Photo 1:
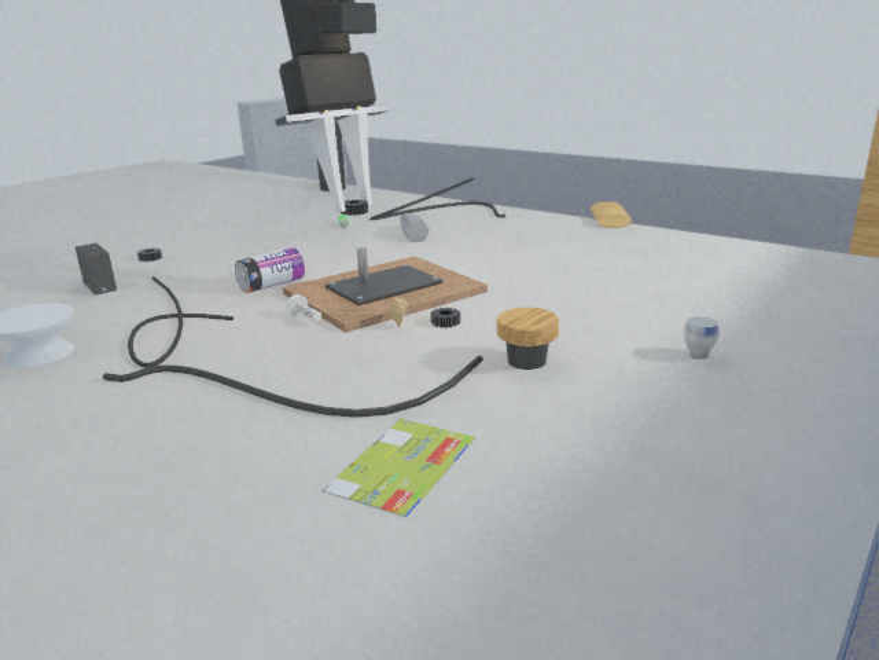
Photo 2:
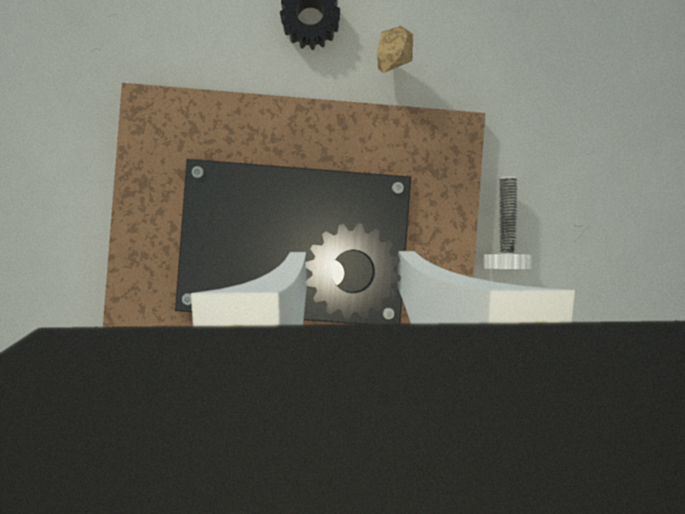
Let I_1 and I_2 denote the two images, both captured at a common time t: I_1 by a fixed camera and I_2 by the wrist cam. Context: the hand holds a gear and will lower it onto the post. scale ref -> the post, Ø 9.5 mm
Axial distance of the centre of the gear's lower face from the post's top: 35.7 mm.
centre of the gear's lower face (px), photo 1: (354, 212)
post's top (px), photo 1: (361, 248)
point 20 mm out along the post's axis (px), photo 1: (360, 227)
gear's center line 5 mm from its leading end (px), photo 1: (353, 207)
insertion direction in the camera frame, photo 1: [0.03, 0.92, 0.39]
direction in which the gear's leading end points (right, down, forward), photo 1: [0.02, 0.92, 0.39]
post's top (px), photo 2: (330, 273)
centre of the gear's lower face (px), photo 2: (351, 270)
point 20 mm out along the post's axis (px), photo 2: (330, 274)
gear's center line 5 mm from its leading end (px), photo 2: (352, 271)
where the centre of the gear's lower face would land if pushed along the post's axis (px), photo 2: (347, 268)
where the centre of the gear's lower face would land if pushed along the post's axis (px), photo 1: (357, 249)

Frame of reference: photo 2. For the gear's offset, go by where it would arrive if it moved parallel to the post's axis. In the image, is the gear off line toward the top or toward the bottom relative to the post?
Toward the top

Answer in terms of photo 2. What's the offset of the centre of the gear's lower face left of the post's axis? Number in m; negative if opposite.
-0.0059

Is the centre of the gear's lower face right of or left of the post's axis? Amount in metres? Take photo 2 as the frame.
right, 0.0059 m
